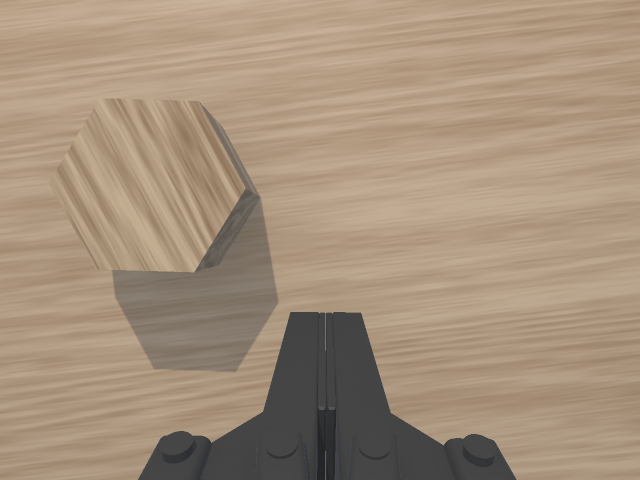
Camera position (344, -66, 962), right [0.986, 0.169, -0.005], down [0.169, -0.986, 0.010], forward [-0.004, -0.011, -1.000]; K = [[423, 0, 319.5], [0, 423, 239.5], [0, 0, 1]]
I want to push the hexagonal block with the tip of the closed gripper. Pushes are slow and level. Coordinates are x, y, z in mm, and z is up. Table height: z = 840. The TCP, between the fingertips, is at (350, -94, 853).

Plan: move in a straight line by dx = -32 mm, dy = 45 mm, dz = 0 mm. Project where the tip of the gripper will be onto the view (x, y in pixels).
(230, 153)

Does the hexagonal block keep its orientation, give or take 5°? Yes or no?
No
